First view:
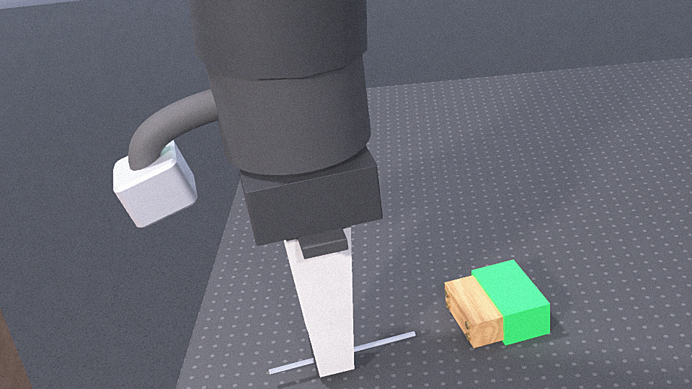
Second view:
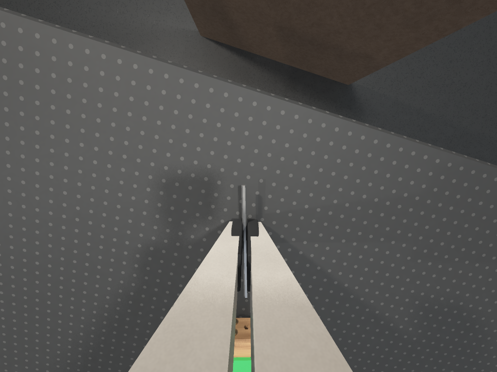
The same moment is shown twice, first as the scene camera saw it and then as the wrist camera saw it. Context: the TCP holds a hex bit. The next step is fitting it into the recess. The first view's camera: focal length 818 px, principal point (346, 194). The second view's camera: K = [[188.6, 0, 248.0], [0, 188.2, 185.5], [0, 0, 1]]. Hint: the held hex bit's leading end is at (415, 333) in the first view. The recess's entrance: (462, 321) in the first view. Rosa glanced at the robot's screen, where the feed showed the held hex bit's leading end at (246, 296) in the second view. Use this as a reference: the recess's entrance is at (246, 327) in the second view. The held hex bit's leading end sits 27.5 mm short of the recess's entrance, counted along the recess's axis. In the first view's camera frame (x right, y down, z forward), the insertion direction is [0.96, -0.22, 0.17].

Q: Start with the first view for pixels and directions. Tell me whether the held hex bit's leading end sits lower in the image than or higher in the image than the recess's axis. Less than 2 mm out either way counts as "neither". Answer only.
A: neither
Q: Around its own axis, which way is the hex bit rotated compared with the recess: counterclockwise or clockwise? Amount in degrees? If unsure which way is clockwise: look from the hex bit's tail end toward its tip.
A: Unclear from this view: probably between 40° clockwise and 15° counterclockwise. A closer look or another angle would help.
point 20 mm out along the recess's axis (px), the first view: (428, 330)
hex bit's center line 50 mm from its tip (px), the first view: (326, 357)
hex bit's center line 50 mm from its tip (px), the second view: (244, 232)
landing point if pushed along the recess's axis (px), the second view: (246, 326)
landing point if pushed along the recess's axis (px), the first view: (462, 321)
